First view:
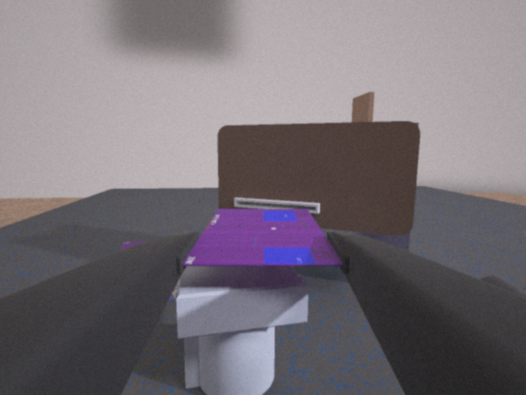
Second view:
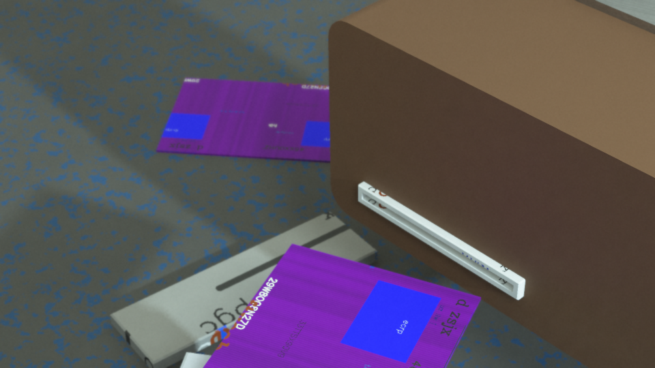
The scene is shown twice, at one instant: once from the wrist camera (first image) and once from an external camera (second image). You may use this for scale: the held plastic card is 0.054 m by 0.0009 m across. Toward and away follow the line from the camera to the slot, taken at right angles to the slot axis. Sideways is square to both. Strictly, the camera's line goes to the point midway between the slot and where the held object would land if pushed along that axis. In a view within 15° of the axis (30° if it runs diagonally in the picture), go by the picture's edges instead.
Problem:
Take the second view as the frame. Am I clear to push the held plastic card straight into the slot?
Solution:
No. Tilt the held plastic card's back end 17.8 deg toward the top of the picture and 12.6 deg away from the viewer, pivoting on its tip. Move the held plastic card 1 mm toward the bottom of the picture. Then slide it straight in.
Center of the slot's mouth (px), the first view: [274, 205]
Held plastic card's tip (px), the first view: [263, 209]
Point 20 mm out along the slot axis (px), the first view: [263, 211]
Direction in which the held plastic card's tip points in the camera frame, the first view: [0.00, -0.18, 0.98]
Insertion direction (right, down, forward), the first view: [0.37, -0.14, 0.92]
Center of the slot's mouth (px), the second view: [433, 240]
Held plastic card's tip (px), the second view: [384, 270]
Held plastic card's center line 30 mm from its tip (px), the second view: [337, 345]
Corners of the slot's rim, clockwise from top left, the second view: [361, 192], [513, 285], [512, 292], [361, 199]
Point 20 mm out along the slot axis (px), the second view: [382, 274]
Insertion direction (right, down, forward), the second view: [0.73, -0.43, 0.54]
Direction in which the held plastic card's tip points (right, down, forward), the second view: [0.42, -0.58, 0.70]
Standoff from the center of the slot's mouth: 19 mm
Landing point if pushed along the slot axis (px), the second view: [432, 237]
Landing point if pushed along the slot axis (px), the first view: [273, 204]
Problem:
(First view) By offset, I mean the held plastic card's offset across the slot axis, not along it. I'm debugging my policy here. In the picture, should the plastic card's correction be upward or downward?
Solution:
Downward
